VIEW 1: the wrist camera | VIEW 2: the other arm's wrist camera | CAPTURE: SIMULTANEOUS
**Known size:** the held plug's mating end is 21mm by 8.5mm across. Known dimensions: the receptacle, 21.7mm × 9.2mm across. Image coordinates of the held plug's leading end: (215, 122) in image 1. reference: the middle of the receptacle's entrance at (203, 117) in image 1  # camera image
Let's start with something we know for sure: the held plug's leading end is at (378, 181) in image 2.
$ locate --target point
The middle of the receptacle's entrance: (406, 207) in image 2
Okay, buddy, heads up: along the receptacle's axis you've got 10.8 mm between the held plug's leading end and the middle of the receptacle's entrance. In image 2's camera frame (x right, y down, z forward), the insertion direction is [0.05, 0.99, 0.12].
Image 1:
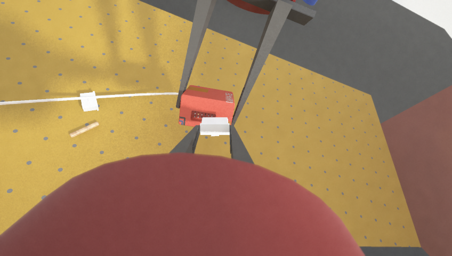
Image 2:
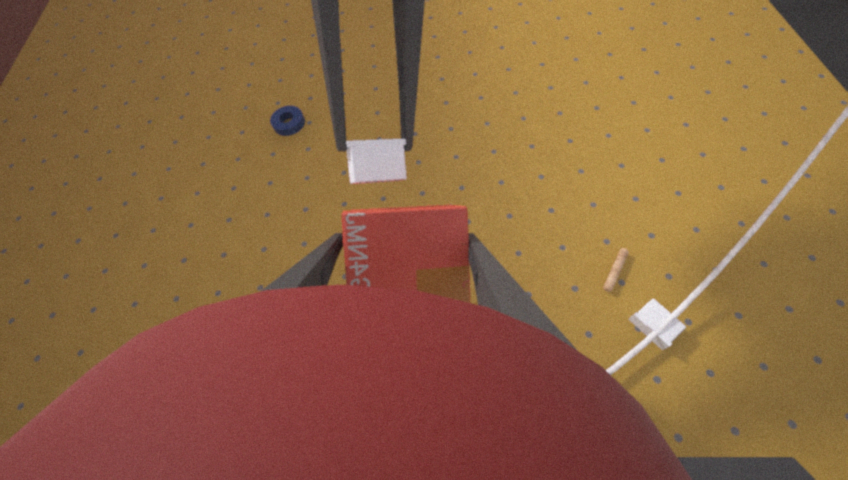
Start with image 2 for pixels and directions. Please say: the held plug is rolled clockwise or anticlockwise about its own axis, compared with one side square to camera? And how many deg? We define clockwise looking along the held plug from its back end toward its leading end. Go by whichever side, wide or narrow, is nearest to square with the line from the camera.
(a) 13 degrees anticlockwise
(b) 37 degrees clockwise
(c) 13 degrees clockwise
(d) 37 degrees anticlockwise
a
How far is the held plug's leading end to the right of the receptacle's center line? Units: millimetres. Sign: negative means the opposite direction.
-10.6
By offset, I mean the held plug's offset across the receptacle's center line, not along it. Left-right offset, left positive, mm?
10.6 mm
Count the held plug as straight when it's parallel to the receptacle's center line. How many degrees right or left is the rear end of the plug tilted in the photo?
2° left.
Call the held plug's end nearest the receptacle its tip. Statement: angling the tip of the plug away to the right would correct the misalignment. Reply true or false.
false
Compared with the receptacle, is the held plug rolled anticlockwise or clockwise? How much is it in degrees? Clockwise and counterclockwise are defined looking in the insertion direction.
9 degrees anticlockwise
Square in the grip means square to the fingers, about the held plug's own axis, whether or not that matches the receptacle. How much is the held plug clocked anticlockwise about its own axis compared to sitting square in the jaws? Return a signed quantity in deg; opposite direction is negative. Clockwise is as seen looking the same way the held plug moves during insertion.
0
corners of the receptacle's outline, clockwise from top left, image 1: (191, 110), (216, 114), (214, 123), (190, 120)
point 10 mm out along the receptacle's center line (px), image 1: (202, 121)
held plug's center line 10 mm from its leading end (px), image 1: (214, 126)
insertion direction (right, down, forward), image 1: [-0.01, -0.37, 0.93]
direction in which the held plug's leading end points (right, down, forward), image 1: [-0.04, -0.40, 0.91]
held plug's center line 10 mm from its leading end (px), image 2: (375, 156)
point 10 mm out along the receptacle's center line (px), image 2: (405, 182)
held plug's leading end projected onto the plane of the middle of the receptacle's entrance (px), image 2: (380, 209)
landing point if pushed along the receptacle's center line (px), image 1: (215, 117)
